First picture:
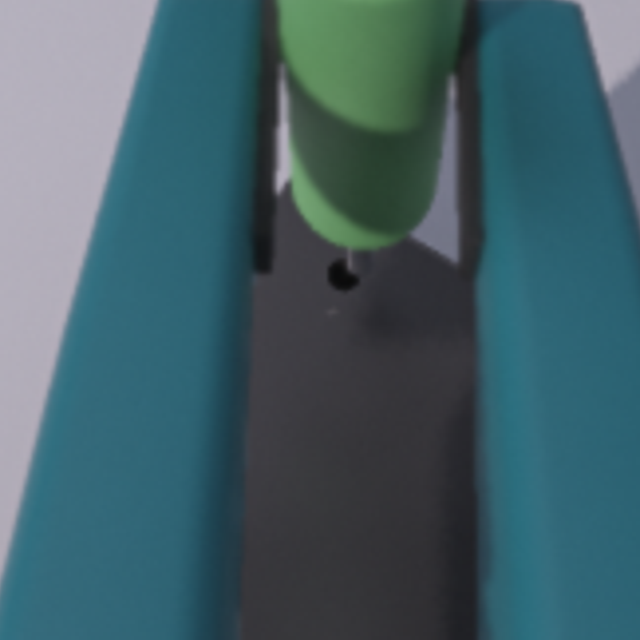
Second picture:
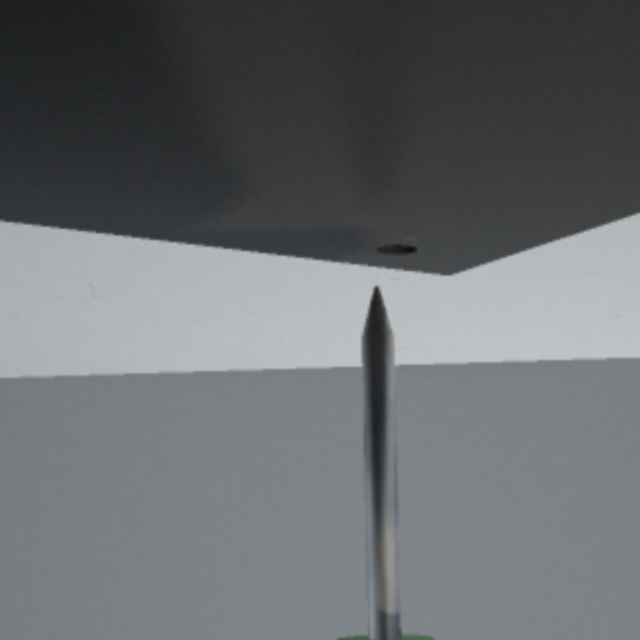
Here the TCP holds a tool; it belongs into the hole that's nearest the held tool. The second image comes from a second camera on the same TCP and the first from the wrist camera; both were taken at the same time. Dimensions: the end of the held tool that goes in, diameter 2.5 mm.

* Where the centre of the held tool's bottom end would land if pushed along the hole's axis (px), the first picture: (360,285)
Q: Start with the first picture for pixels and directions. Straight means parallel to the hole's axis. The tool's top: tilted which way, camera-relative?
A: Toward the camera.
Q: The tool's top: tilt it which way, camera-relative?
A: Away from the camera.
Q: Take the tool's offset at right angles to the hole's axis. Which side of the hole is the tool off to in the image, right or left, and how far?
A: Right, 1.5 mm
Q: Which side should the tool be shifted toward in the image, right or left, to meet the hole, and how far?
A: Left, 1.5 mm
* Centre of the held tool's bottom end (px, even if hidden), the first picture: (360,273)
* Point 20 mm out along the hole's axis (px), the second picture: (398,519)
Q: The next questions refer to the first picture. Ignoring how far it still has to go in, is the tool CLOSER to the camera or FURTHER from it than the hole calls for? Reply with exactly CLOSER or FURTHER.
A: CLOSER
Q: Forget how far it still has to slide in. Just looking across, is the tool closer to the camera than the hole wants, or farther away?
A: closer
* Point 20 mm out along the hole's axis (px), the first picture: (348,182)
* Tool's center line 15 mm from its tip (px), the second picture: (381,491)
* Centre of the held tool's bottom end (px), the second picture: (376,286)
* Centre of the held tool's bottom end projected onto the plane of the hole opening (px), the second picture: (376,246)
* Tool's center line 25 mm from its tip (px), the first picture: (364,186)
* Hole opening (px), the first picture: (343,274)
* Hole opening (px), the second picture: (396,249)
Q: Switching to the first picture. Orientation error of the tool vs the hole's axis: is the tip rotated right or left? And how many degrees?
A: 1° right
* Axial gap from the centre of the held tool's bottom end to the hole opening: 2.8 mm
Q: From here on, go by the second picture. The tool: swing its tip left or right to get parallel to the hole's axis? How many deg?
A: 1° right
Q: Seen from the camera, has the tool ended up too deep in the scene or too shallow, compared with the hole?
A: Too shallow
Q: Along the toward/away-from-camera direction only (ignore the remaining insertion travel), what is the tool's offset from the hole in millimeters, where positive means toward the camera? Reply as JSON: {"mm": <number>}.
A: {"mm": 1.0}
